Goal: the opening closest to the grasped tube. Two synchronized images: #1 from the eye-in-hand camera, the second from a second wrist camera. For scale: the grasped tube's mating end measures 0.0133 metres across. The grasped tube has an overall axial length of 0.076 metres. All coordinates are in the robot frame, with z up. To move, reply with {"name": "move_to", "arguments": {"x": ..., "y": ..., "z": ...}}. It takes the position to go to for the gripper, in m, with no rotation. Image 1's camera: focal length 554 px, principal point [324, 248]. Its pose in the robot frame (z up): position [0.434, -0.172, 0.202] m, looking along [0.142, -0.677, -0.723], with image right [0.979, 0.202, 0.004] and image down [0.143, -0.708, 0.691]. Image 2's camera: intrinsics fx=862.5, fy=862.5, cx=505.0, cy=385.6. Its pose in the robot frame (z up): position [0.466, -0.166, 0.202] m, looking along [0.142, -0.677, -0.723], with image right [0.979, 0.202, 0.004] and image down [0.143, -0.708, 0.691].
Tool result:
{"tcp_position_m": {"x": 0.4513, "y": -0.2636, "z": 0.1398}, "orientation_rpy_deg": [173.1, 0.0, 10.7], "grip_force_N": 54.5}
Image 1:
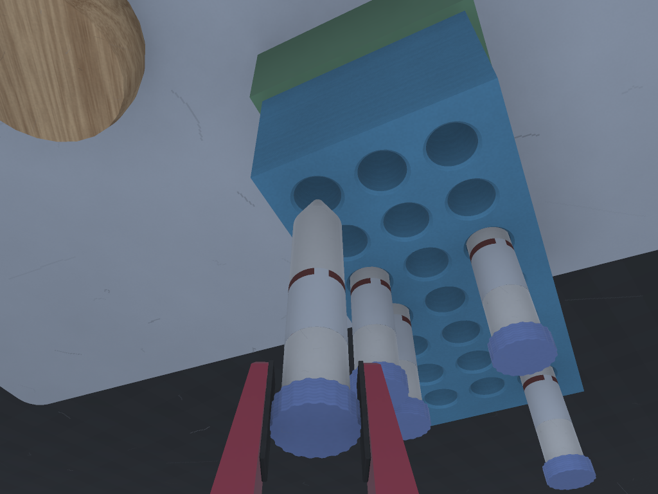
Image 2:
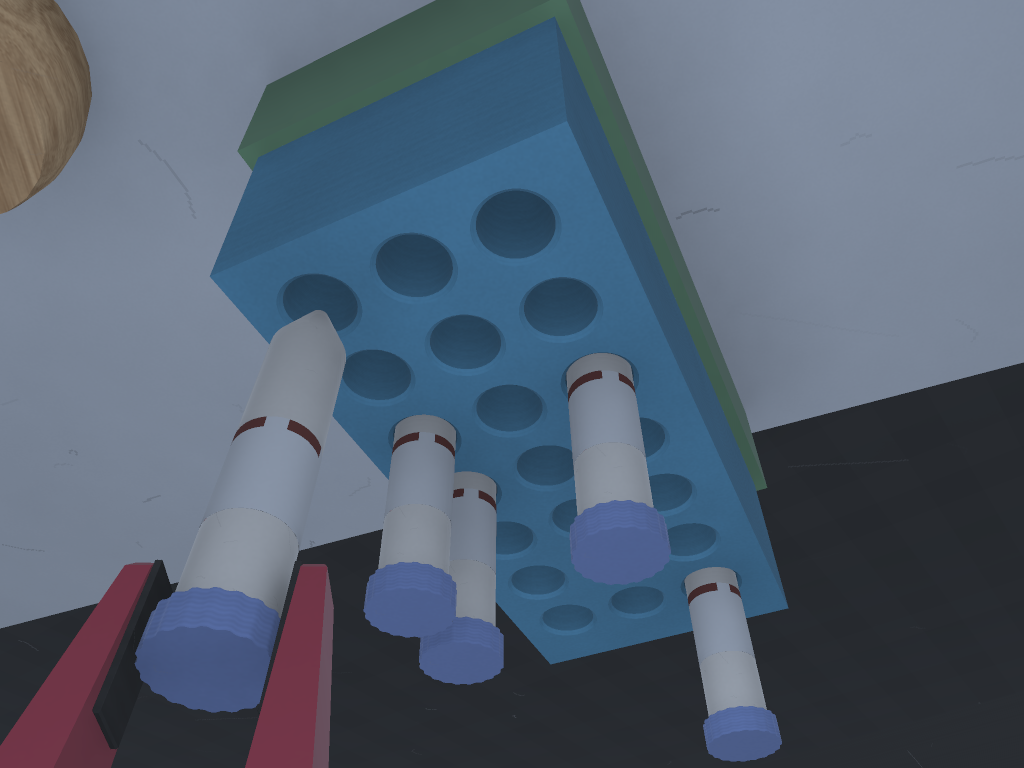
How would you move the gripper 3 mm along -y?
{"name": "move_to", "arguments": {"x": 0.4513, "y": -0.2666, "z": 0.1398}}
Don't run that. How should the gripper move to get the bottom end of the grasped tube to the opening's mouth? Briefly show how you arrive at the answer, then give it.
Now at {"x": 0.4513, "y": -0.2636, "z": 0.1398}
Move by {"x": -0.0003, "y": 0.0010, "z": -0.0016}
x: 0.4513 - 0.0003 = 0.4510
y: -0.2636 + 0.0010 = -0.2626
z: 0.1398 - 0.0016 = 0.1382
So: {"name": "move_to", "arguments": {"x": 0.4510, "y": -0.2626, "z": 0.1382}}
